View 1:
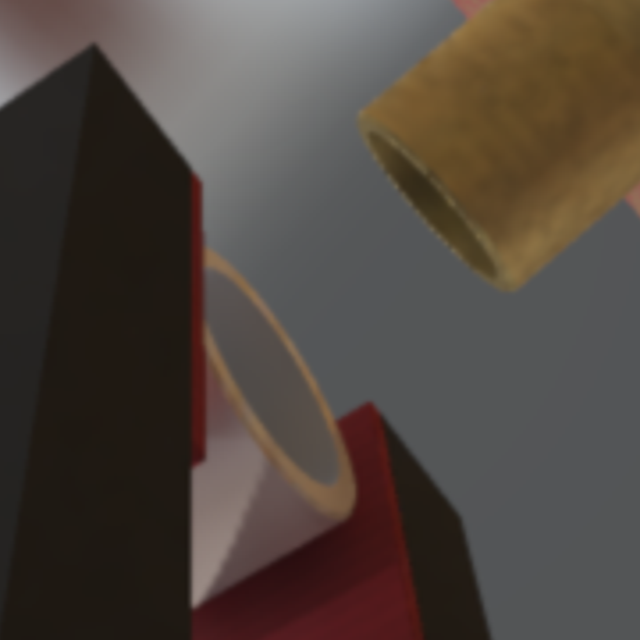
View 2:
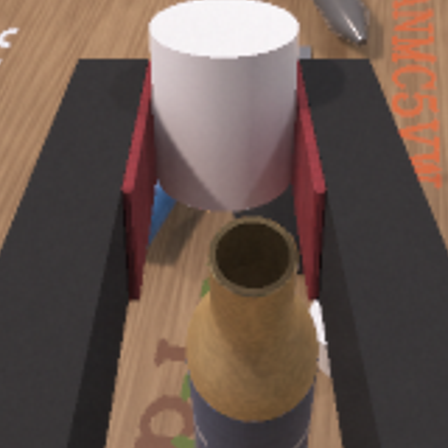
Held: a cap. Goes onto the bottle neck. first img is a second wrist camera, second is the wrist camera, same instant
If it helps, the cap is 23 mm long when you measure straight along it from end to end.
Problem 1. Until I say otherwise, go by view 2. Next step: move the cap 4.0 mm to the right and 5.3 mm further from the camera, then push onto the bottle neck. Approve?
Not yet. That move goes the wrong way. Swing the cap's back end 18° nearer to the camera, pivoting on its leading end. Shift the cap 4.0 mm to the right and 5.3 mm nearer to the camera. Then push it straight on.
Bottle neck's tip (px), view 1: (431, 205)
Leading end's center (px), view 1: (269, 374)
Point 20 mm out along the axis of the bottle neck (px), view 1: (169, 429)
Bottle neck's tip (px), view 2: (252, 254)
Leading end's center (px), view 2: (224, 170)
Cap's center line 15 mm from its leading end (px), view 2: (224, 78)
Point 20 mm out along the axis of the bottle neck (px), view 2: (253, 171)
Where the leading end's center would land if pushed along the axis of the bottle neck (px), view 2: (225, 224)
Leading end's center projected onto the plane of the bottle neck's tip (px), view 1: (434, 233)
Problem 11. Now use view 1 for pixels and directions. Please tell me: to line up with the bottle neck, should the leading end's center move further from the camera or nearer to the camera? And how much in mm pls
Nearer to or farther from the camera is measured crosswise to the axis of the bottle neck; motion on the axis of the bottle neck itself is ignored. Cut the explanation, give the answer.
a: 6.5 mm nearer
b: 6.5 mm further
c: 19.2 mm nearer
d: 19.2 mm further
a
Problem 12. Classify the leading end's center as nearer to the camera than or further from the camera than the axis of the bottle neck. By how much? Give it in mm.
Further, 6.5 mm
